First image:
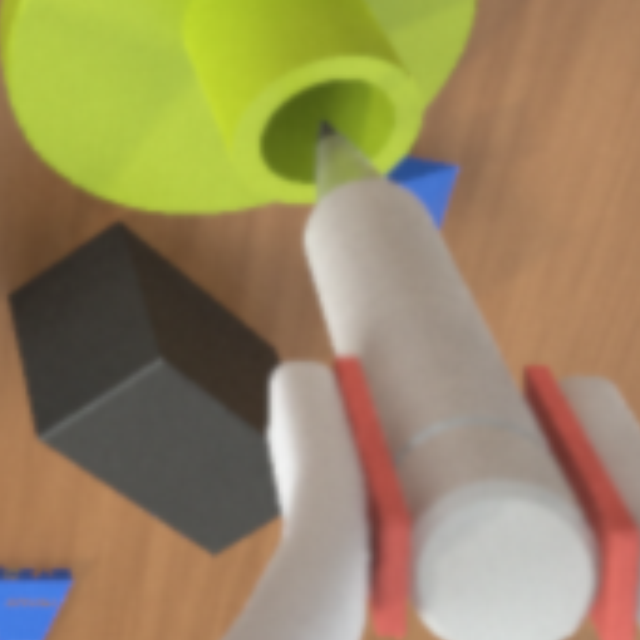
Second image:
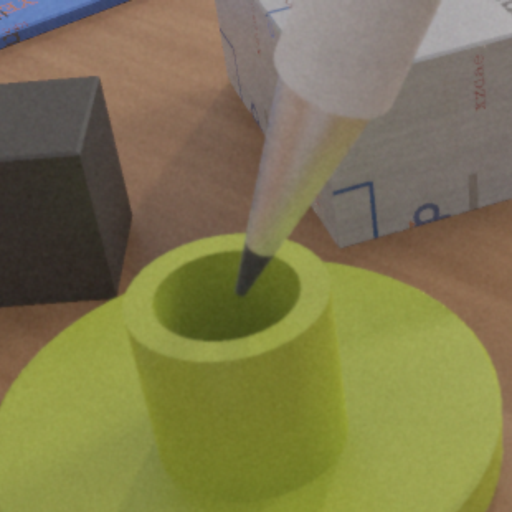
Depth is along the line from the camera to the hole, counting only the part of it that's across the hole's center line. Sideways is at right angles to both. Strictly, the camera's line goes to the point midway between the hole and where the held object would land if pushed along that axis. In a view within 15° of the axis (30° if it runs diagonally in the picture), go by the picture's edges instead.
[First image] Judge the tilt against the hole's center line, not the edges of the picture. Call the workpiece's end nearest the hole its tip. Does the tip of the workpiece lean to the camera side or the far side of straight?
It leans to the far side, by 27°.

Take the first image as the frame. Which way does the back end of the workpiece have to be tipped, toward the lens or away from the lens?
Away from the lens

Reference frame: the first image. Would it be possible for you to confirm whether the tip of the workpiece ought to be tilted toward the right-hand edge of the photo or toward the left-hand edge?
It ought to be tilted toward the left-hand edge.

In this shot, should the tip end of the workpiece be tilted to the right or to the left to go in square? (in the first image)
It should be tilted to the left.

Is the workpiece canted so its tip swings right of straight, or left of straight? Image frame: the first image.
Right

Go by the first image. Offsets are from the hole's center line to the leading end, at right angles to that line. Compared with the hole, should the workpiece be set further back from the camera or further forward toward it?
Further back

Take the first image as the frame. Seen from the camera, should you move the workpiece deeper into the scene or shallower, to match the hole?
Deeper
